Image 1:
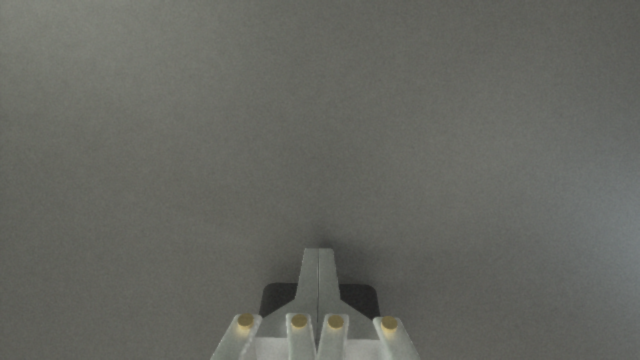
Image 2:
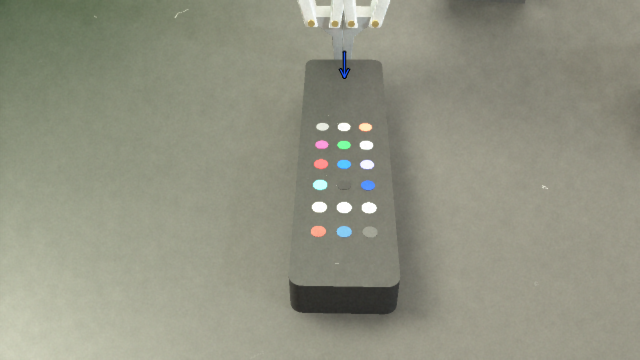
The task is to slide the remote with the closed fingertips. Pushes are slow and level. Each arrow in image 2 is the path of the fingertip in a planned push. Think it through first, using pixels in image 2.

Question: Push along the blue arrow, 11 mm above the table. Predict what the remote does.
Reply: Center of mass: [343, 163]
Path: [344, 52] to [344, 77]
Looking along the push, its line passes 1 mm left of the center of mass.
That leaves almost no lever to turn it.
Answer: It slides along with almost no turn.
